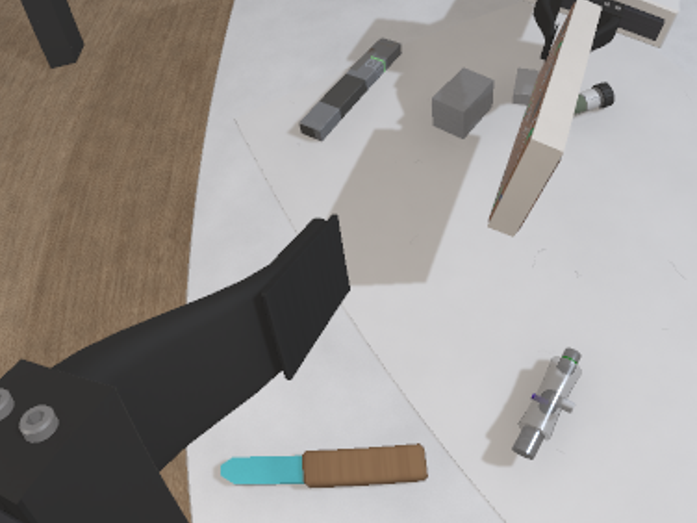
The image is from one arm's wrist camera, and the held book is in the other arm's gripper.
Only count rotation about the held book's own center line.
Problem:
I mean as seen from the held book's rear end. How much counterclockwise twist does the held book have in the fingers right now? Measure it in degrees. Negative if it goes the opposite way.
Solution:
5.6
